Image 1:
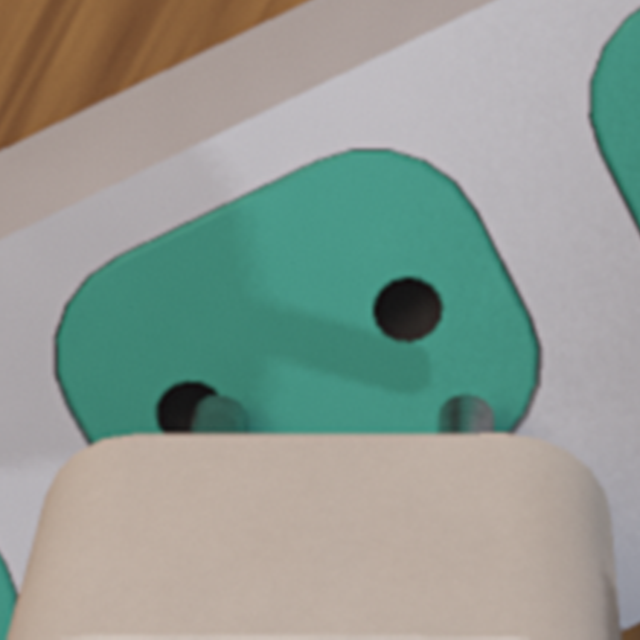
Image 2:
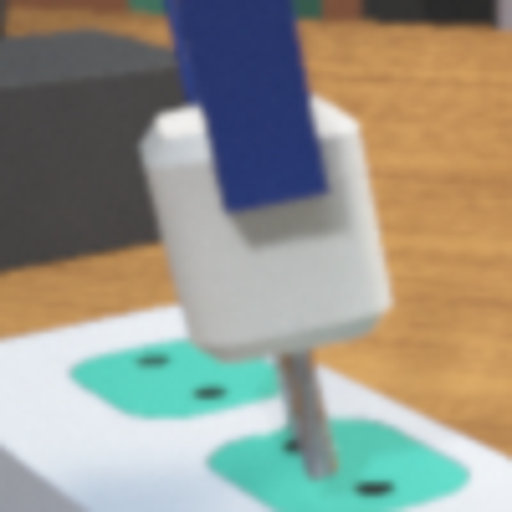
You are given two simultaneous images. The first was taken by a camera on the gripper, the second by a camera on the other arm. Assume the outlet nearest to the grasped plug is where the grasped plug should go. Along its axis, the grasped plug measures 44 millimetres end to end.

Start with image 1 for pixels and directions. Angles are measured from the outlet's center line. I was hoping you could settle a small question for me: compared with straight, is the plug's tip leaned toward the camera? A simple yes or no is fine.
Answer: Yes
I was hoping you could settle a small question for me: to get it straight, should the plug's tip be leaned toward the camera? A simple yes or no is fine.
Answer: No
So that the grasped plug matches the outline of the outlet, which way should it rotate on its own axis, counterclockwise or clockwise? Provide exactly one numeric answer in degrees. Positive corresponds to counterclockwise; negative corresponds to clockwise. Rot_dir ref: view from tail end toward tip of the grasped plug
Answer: 24
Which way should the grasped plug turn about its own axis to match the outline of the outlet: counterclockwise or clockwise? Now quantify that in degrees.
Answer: 24 deg counterclockwise
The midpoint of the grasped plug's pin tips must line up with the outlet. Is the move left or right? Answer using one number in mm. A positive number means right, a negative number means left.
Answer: -3
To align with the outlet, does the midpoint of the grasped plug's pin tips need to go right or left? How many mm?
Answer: 3 mm left
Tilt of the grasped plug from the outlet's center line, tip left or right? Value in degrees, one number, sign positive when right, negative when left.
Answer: 7
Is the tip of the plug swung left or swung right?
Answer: It's swung right.
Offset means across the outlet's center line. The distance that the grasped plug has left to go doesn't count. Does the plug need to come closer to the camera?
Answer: Yes.
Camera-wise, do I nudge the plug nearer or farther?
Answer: nearer
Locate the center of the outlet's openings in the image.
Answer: (298, 361)
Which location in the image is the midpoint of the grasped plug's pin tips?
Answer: (343, 415)
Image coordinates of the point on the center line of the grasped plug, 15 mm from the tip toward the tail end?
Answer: (332, 535)
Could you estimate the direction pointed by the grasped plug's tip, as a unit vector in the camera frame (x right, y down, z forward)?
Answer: [0.07, -0.35, 0.93]
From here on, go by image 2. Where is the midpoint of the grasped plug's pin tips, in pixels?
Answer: (314, 457)
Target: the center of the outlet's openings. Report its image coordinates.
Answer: (337, 466)
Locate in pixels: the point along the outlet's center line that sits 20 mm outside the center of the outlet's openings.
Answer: (327, 323)
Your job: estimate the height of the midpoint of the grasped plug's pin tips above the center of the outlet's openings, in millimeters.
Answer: 3
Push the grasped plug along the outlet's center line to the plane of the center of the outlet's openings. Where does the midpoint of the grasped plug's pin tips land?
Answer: (315, 477)
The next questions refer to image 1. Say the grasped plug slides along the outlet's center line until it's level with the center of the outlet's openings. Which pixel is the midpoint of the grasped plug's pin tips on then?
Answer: (341, 397)
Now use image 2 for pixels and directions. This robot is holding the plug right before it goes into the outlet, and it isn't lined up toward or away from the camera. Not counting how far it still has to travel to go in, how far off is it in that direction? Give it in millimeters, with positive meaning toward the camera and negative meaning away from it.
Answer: +4 mm
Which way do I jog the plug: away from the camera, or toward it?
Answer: away
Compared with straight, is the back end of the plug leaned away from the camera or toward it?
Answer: Away from the camera
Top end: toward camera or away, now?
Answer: away
